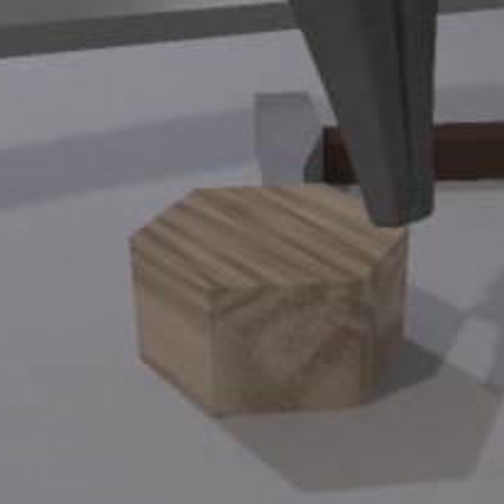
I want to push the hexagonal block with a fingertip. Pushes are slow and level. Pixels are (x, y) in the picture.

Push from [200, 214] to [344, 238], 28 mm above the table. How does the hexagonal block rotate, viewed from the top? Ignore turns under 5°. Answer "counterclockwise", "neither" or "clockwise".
clockwise
